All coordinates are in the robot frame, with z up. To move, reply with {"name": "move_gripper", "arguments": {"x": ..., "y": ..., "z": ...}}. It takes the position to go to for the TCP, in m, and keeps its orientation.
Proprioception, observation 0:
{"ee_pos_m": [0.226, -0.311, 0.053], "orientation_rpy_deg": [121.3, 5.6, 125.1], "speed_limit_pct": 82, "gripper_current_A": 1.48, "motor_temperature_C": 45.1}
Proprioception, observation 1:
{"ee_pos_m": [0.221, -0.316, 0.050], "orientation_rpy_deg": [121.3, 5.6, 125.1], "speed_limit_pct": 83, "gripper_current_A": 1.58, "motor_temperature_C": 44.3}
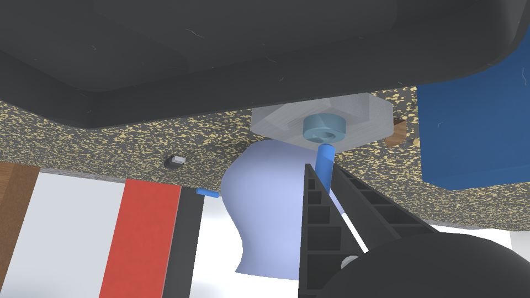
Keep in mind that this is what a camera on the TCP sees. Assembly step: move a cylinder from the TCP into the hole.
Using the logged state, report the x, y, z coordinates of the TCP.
[0.221, -0.316, 0.050]

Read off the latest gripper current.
1.58 A
